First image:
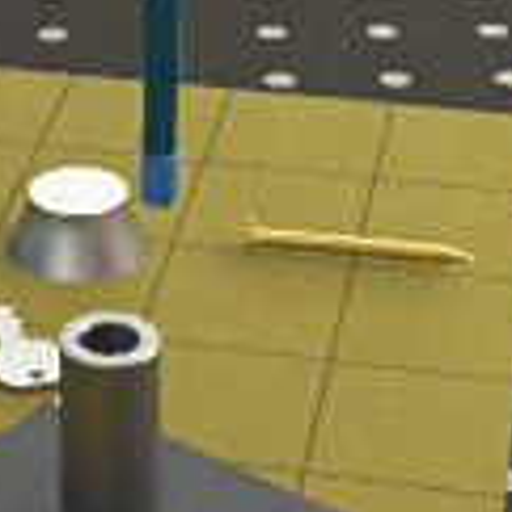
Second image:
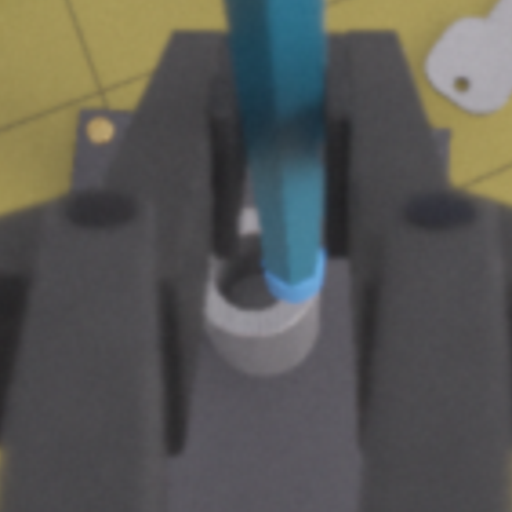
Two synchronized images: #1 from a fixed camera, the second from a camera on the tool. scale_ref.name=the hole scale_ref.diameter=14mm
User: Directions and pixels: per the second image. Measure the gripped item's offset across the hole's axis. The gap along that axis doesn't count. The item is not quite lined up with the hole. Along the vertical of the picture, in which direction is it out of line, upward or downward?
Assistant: Downward

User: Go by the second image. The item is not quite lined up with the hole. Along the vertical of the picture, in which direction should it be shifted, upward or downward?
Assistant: Upward

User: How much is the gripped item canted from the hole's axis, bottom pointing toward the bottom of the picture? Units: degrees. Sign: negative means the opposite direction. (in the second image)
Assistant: -1

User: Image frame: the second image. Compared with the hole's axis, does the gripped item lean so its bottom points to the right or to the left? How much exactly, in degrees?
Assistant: 0 deg
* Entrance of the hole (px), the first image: (109, 338)
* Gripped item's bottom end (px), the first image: (158, 201)
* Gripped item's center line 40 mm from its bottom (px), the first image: (162, 36)
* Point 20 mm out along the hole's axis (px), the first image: (109, 260)
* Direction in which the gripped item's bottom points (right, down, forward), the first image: [0.01, 0.91, 0.41]
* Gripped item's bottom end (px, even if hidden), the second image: (294, 276)
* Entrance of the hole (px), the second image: (252, 271)
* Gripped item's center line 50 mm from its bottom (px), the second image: (288, 192)
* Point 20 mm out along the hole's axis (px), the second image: (246, 245)
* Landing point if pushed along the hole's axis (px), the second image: (297, 316)
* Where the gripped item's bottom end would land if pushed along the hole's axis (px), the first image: (158, 333)

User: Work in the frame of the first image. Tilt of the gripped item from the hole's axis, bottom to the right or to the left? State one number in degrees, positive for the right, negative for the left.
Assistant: -1
